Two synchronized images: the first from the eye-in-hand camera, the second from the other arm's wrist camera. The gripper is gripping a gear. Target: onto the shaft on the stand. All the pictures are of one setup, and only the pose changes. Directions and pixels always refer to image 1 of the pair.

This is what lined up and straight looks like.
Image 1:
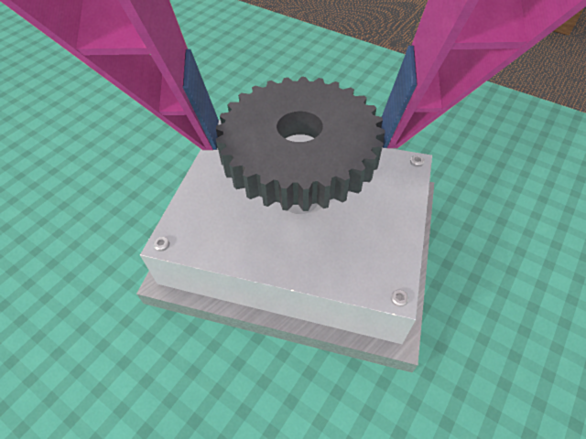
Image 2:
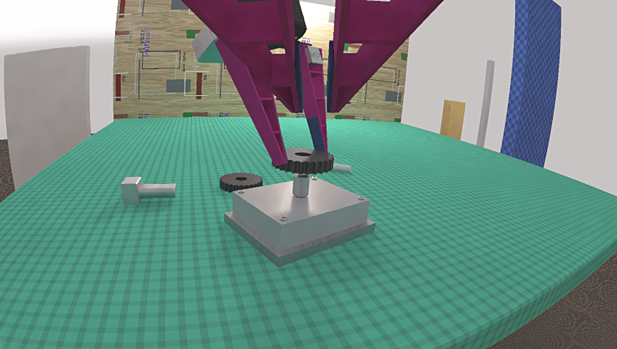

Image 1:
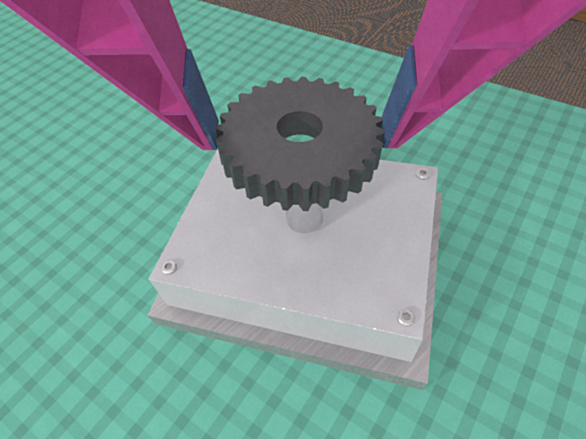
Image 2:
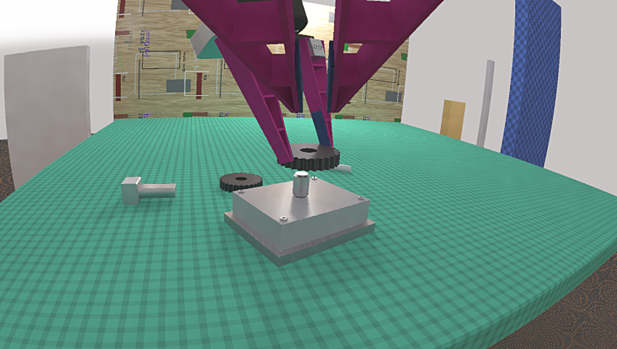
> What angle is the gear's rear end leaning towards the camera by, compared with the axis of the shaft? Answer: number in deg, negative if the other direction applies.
0

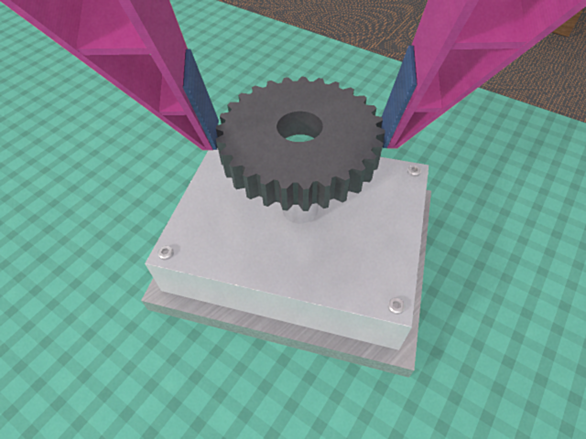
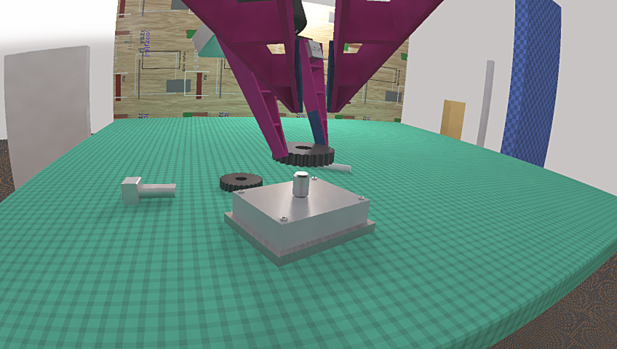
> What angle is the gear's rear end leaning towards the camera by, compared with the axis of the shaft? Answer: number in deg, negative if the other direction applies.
0

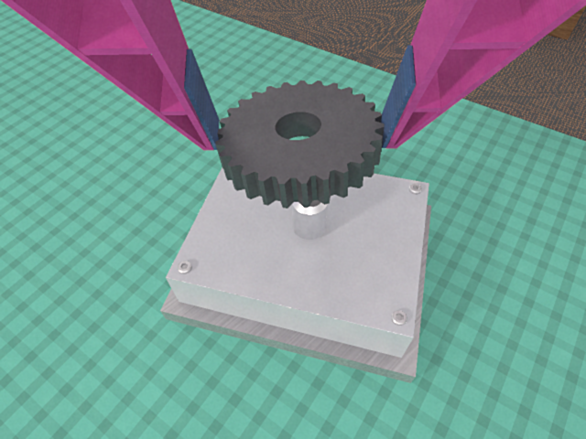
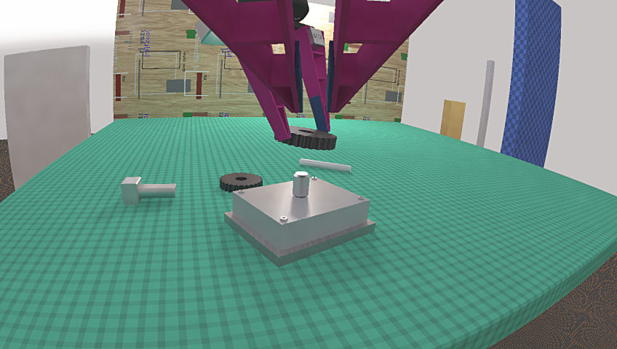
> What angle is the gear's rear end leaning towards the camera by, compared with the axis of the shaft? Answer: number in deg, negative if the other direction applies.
-4

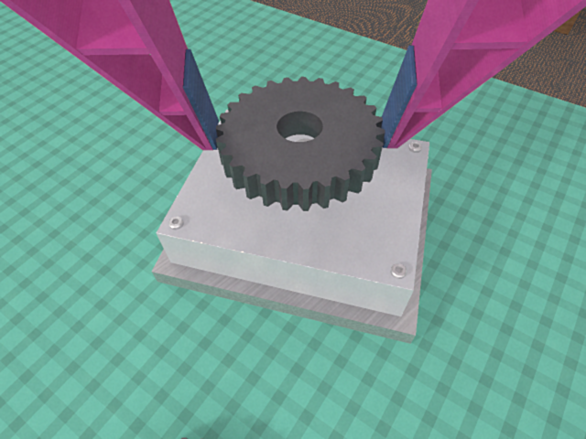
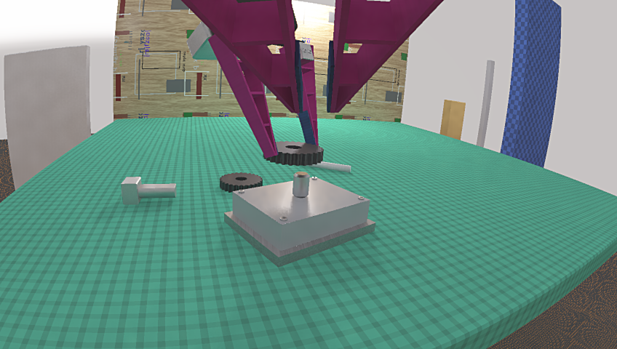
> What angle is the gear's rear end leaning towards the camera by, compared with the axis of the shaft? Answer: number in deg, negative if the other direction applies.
0
